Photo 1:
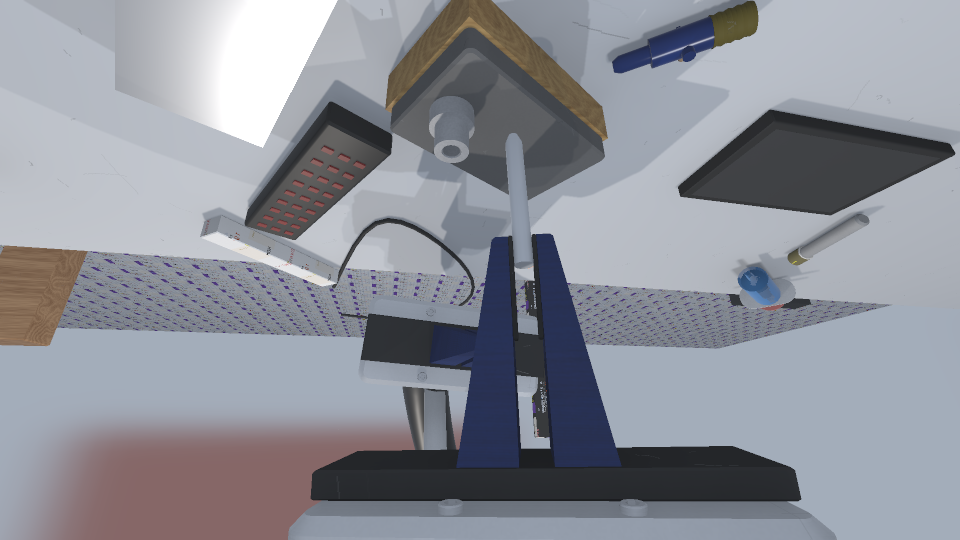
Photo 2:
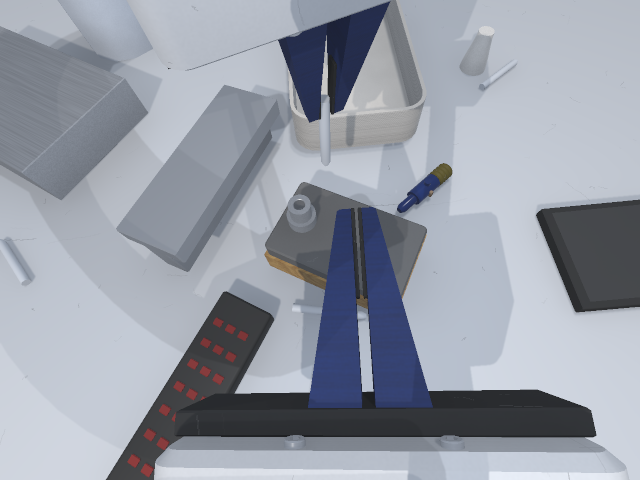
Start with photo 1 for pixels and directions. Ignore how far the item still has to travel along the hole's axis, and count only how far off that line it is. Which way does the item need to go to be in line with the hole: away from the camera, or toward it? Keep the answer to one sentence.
It needs to go away from the camera.

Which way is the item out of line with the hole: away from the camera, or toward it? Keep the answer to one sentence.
It is out of line toward the camera.

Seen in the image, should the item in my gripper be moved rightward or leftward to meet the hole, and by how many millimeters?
Leftward, 20.1 mm

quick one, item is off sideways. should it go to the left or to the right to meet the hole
to the left
